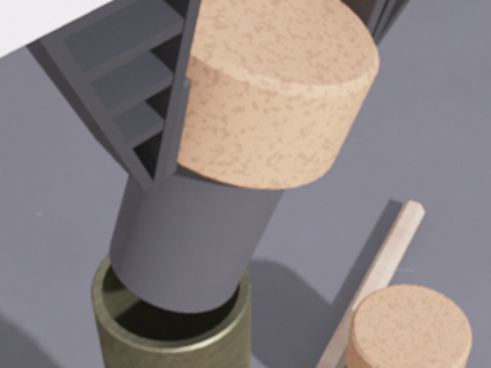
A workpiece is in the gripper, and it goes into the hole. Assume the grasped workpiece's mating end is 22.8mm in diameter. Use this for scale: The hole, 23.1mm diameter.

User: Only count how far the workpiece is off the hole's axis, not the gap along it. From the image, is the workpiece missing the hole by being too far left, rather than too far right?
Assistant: No

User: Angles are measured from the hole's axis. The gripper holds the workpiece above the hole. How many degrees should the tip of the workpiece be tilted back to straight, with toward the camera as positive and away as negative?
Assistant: -4°

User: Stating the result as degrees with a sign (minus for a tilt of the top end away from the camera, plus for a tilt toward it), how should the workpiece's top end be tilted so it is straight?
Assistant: +4°

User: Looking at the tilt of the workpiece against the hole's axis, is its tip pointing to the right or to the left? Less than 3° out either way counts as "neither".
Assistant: left
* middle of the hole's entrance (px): (170, 285)
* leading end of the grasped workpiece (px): (174, 262)
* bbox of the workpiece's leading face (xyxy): [109, 216, 237, 312]
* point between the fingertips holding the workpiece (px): (245, 89)
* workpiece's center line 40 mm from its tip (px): (253, 55)
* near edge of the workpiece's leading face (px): (180, 311)
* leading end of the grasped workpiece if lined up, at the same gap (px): (168, 262)
